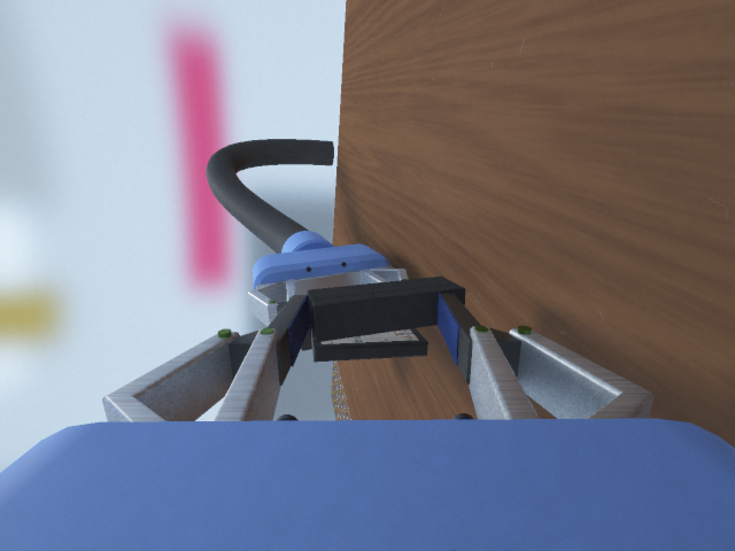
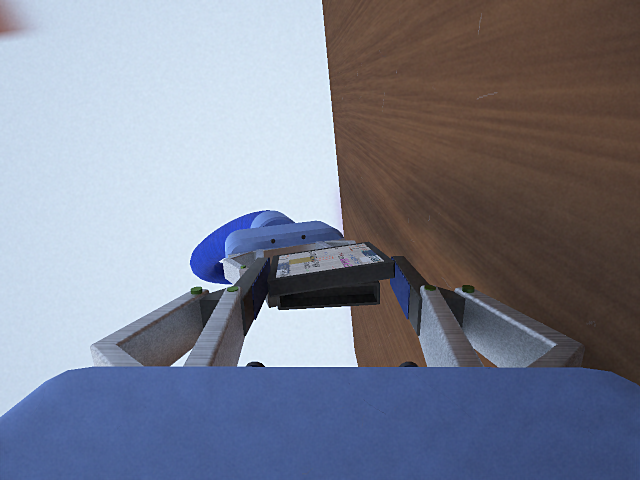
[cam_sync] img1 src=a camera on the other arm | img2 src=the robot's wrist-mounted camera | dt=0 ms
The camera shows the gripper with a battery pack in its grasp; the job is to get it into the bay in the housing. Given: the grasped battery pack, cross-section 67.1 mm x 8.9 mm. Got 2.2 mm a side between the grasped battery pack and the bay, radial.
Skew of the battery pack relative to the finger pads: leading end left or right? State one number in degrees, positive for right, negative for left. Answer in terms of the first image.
-7
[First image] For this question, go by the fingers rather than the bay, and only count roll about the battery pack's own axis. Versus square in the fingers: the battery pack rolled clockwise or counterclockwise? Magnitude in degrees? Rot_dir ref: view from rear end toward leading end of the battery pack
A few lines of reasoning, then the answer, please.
Across its leading end, its midline runs from (316, 355) to (426, 350)
Square in the fingers, that would run from (316, 361) to (426, 344)
So it's rolled about 7° counterclockwise
Answer: counterclockwise, 7°
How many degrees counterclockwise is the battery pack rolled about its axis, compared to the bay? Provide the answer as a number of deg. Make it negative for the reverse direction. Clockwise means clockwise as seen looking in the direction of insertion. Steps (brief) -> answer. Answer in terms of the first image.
Across its leading end, its midline runs from (316, 355) to (426, 350)
Matched to the bay, that would run from (316, 359) to (426, 346)
So it's rolled about 4° counterclockwise
Answer: +4
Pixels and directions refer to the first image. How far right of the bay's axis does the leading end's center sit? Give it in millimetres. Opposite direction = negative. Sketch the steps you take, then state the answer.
Leading end at (373, 352), bay at (378, 298)
Gap along the axis ≈ 3.3 mm
Pushed straight in, it lands at (375, 355)
Its miss has a component of 3.3 px left
Scale that way ≈ 1.74 px/mm
Offset = 3.3 / 1.74 = 1.9 mm
Answer: -1.9
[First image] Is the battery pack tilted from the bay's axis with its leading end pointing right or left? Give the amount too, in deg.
left, 5°
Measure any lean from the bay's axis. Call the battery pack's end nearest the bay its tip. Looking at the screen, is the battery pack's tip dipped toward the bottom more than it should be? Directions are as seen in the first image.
No
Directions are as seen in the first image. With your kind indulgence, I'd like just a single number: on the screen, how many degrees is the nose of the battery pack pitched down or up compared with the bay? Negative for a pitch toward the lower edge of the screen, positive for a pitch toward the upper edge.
+3°
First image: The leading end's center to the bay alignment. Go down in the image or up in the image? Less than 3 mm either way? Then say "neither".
up
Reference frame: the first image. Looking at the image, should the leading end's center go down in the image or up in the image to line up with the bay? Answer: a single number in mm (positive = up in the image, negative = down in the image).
+33.7
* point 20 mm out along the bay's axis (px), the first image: (368, 288)
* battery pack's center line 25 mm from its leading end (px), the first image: (364, 336)
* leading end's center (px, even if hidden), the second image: (322, 254)
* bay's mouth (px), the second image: (328, 296)
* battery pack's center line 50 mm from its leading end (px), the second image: (331, 275)
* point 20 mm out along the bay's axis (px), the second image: (329, 309)
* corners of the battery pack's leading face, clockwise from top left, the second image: (275, 257), (366, 243), (367, 251), (277, 265)
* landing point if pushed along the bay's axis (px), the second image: (322, 252)
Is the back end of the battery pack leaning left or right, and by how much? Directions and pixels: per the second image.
Right, 5°
